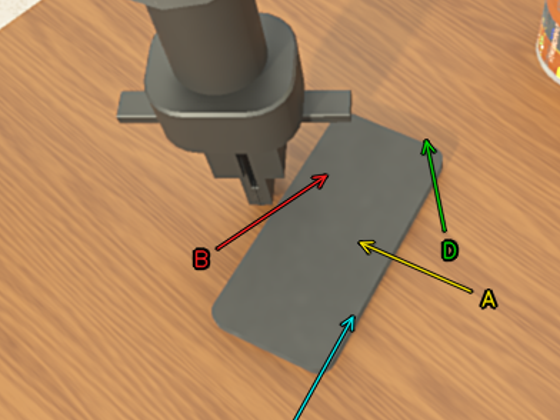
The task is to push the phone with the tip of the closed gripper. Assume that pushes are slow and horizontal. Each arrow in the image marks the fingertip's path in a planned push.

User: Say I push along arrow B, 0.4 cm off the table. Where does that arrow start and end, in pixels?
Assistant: From (217, 248) to (325, 176)

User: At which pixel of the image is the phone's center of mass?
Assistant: (333, 234)

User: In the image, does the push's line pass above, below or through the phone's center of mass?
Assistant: Above it

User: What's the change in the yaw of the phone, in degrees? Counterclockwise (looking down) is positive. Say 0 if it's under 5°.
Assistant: -10
